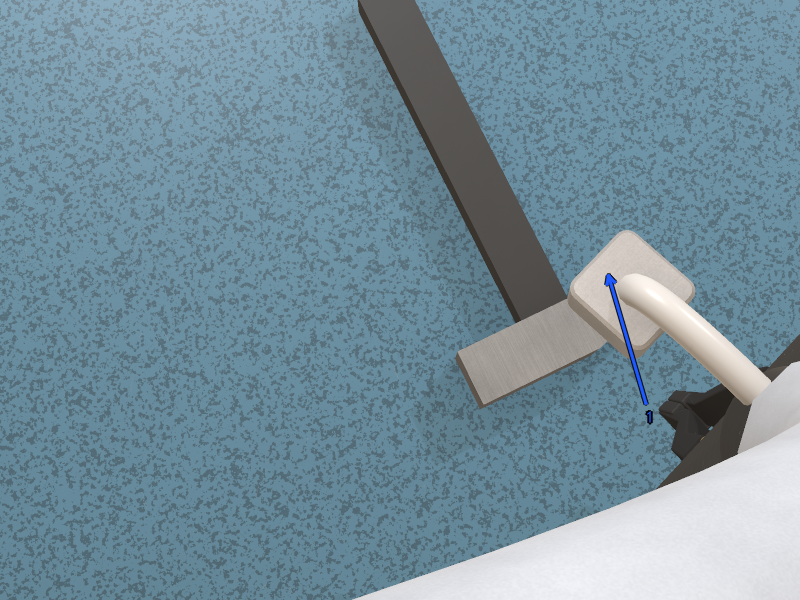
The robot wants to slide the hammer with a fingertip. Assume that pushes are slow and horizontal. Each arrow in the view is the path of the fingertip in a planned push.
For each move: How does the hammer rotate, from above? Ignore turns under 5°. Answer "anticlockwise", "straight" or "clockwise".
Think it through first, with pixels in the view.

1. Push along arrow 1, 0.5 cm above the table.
Center of mass: (540, 321)
Path: (646, 403) to (608, 275)
Looking along the push, its line passes 4.4 cm right of the center of mass.
Pushing on the right turns it counterclockwise.
Answer: anticlockwise
